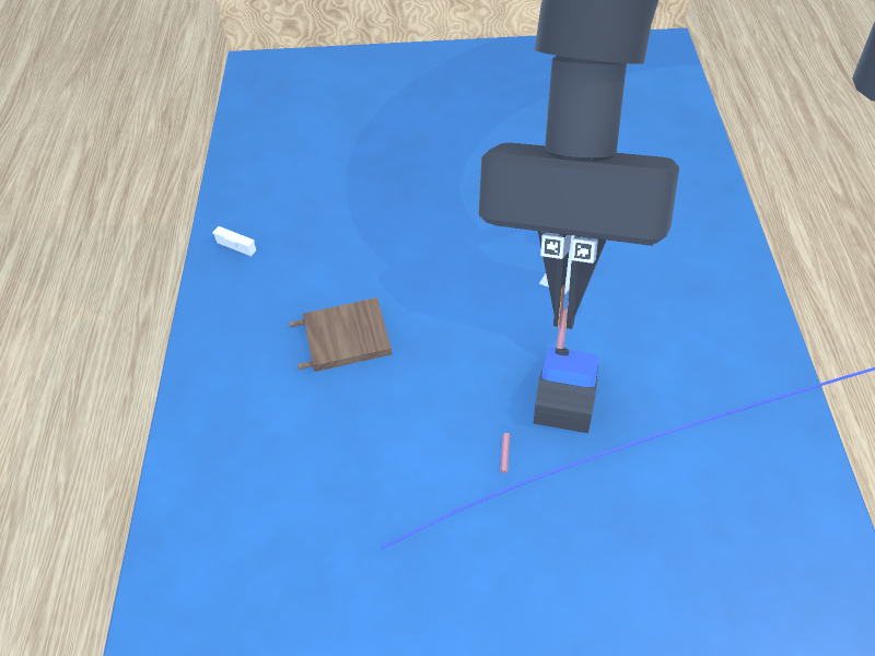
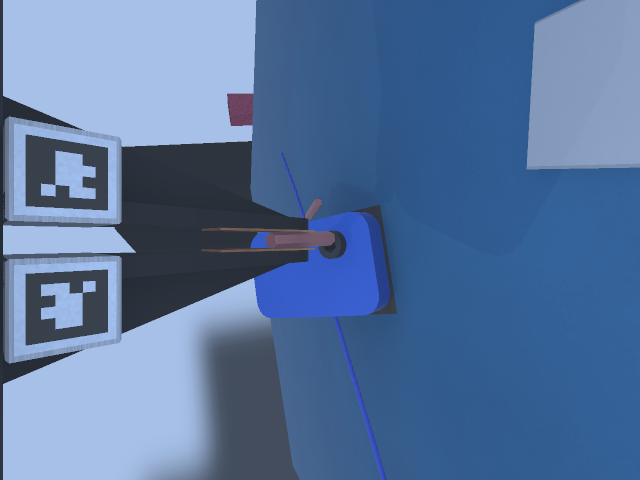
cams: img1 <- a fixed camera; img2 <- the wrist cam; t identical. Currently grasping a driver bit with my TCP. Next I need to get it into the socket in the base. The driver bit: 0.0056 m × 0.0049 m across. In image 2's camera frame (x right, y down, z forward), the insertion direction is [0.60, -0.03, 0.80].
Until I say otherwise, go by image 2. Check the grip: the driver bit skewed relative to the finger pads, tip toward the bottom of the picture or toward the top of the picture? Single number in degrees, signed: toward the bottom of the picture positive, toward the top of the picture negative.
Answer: -2

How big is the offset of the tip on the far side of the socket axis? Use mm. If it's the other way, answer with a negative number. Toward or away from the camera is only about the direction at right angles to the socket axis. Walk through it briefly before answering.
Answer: Image 2: tip at (330, 238), socket at (329, 244)
Image 1: tip at (559, 348), socket at (562, 349)
Let g be the gap along the axis, d the offset away from image 2's camera, and s the offset downward in image 2
s ≈ -2.5 mm
In image 2 it looks -0.5 mm out along the axis: 0.58 g + 0.82 d + 0.01 s = -0.5
In image 1 it looks 0.4 mm out along the axis: 0.97 g - 0.25 d - 0.03 s = 0.4
Solving: g = 0.2 mm, d = -0.7 mm
=> -0.7

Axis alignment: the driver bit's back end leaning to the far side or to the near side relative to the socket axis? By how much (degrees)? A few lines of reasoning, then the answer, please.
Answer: If it were straight, the driver bit would be seen about 35° from end-on
It's seen about 35° from end-on
Its back end leans 35 - 35 = 0°
=> 0 degrees

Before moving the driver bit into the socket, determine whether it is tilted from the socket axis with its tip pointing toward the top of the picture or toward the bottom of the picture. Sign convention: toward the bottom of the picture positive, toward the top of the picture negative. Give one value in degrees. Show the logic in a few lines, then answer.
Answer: Tip at (330, 238)
30 mm back along its center line: (275, 240)
If it were straight, that would be at (275, 240)
The difference has a component of 0.1 px toward the bottom of the picture
At about 3.16 px/mm, that's 0.1 / 3.16 = 0.0 mm
Its back end leans asin(0.0 / 30) = 0° that way
=> 0

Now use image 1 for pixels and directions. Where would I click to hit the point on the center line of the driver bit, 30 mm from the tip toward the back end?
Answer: (565, 311)

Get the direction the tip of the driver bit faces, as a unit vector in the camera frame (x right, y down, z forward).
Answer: [-0.11, 0.96, 0.25]

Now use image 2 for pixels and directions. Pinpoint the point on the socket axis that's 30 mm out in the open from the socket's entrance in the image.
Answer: (275, 248)

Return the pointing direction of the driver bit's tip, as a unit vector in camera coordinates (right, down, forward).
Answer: [0.60, -0.03, 0.80]

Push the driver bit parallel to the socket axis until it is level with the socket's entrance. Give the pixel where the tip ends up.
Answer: (330, 238)

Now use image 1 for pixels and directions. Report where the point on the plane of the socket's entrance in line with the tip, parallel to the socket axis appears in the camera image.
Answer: (559, 348)
